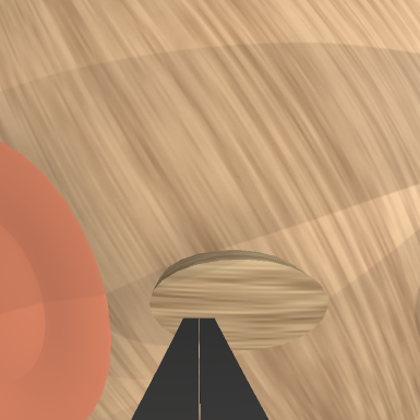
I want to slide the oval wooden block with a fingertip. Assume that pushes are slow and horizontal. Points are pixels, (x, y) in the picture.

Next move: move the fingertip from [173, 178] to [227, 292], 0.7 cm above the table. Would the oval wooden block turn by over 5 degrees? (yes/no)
yes
